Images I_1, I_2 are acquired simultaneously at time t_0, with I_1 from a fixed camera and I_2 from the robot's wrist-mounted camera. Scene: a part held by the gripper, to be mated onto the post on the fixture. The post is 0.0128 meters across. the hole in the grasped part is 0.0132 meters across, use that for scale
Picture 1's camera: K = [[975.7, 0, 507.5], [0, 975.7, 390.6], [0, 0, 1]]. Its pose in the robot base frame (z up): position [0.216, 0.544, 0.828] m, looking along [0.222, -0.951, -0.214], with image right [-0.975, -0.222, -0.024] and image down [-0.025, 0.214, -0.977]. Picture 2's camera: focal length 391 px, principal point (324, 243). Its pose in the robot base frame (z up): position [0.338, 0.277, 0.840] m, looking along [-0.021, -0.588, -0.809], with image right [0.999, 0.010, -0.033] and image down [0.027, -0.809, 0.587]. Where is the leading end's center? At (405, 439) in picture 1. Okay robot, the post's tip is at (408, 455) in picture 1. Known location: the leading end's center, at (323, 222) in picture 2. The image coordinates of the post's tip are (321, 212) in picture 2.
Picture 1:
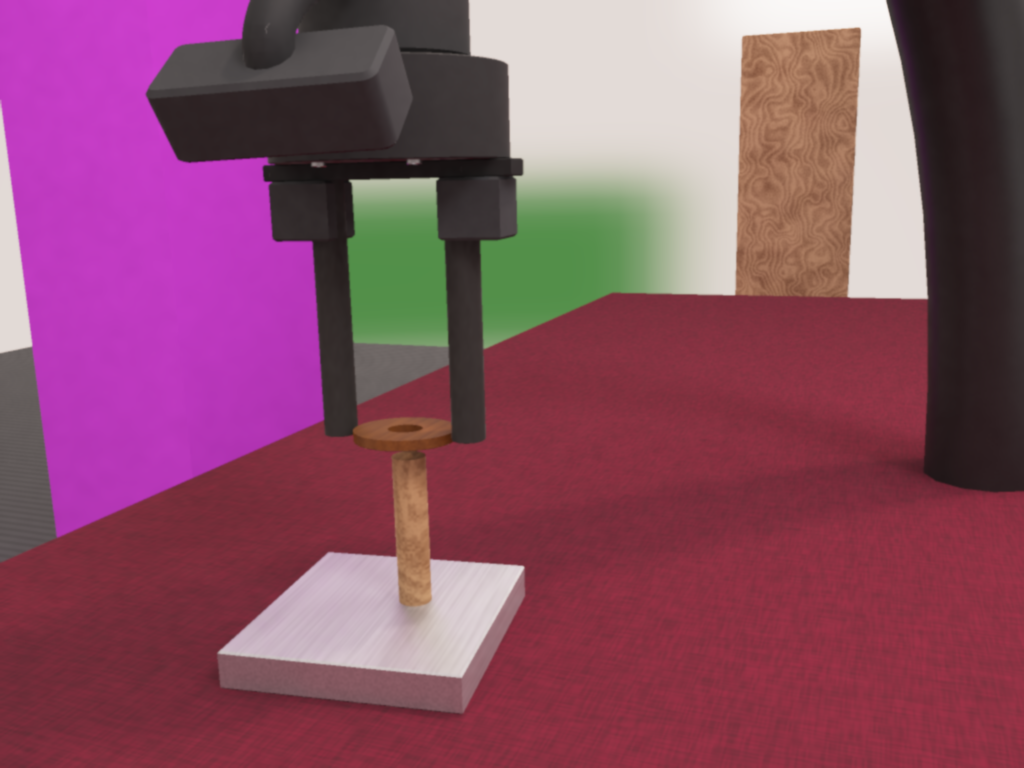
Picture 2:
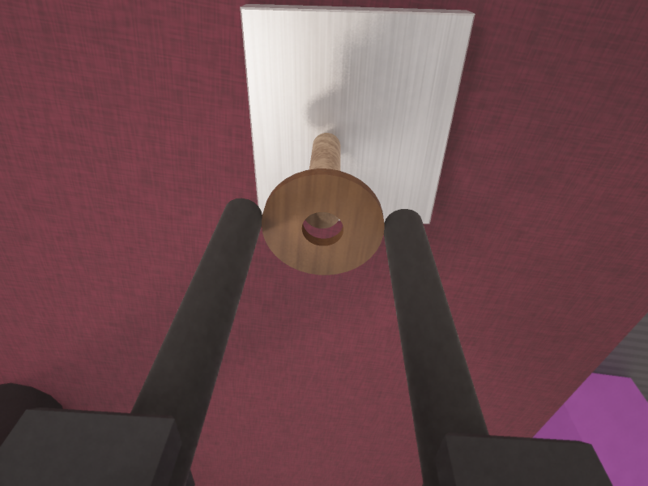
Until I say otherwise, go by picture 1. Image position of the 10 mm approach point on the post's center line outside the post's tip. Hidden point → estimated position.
(407, 429)
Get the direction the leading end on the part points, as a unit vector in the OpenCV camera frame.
[0.01, 0.98, 0.19]
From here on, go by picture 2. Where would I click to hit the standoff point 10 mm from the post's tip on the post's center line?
(320, 229)
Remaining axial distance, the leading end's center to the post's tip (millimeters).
6.6 mm
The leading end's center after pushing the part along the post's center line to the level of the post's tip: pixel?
(323, 211)
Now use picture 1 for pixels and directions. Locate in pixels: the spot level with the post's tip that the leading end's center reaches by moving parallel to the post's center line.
(406, 455)
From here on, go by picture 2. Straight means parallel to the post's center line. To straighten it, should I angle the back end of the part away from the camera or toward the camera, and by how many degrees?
Toward the camera, 1.7 degrees
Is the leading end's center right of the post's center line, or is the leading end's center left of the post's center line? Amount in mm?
right, 0.7 mm
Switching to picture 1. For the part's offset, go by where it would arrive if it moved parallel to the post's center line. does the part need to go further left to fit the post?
no
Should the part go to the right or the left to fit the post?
It should go to the right.
